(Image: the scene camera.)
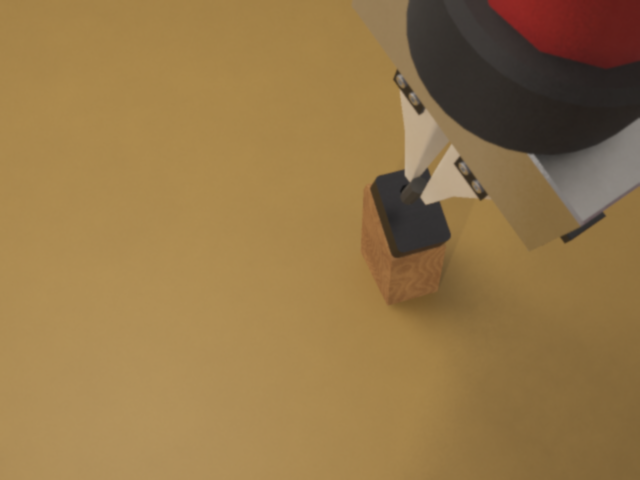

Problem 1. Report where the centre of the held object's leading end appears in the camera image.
(408, 197)
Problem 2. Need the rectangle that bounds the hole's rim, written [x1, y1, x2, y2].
[400, 184, 416, 200]
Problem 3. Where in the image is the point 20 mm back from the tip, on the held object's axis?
(415, 189)
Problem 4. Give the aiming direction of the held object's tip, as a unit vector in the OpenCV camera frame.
[-0.05, 0.14, 0.99]
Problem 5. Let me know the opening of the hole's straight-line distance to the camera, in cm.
39.8 cm
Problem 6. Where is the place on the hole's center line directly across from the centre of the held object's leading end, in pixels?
(416, 182)
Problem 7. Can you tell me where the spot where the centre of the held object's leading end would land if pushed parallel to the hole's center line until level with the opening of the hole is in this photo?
(400, 206)
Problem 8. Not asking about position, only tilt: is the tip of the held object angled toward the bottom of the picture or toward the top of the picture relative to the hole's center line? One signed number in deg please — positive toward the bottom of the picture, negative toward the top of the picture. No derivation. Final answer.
-6
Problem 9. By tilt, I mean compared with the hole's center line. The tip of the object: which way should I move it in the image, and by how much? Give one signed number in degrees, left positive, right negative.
5°
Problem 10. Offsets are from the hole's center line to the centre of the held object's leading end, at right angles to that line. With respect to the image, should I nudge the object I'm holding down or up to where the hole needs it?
up
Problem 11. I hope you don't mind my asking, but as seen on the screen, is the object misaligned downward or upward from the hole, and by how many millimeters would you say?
Downward, 8.6 mm
